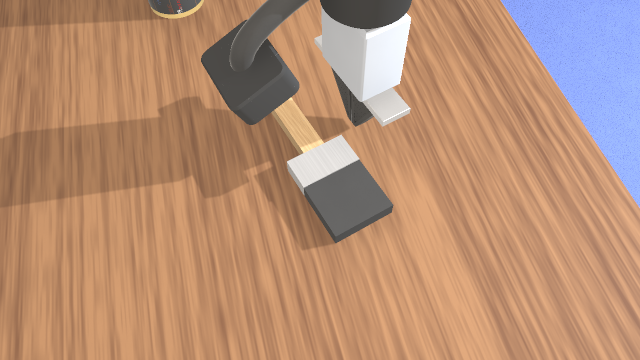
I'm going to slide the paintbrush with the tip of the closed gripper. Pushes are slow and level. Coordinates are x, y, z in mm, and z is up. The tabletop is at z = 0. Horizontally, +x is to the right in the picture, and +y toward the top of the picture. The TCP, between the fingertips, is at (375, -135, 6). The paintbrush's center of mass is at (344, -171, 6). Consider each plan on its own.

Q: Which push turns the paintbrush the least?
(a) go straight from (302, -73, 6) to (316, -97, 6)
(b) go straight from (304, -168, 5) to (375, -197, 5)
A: (a)

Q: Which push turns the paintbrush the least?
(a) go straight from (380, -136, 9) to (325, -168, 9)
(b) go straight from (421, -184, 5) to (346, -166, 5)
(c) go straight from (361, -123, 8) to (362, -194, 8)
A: (b)

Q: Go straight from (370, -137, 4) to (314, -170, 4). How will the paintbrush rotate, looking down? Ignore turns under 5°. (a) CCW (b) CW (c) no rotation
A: a

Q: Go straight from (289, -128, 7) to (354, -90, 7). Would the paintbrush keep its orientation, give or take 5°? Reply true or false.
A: false

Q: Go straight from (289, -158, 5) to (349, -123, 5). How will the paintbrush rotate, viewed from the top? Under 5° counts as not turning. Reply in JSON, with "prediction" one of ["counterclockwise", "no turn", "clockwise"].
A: {"prediction": "clockwise"}

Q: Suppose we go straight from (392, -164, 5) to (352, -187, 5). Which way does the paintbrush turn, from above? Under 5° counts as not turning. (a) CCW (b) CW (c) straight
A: b

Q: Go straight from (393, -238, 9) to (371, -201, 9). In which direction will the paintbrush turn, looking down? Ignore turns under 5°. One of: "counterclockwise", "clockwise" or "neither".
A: neither

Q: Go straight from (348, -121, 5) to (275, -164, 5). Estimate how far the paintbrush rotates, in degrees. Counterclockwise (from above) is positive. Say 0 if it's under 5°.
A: 45
